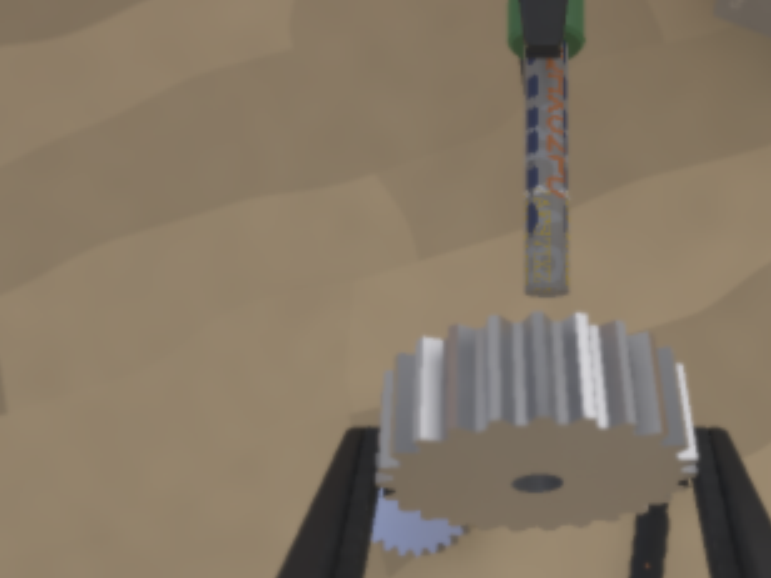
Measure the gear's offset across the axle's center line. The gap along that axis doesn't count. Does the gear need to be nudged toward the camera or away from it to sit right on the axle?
Away from it
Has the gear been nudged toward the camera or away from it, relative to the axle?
Toward it
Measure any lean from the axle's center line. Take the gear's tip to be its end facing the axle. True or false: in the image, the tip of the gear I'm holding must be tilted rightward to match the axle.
True
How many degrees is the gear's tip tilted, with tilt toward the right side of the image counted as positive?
-3°
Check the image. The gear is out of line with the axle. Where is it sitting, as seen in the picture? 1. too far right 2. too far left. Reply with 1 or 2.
2
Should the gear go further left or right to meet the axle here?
right
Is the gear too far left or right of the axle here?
left
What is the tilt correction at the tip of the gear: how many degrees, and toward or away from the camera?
21° toward the camera
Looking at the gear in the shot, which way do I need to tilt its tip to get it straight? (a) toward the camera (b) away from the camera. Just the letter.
a
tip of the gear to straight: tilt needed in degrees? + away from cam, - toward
-21°
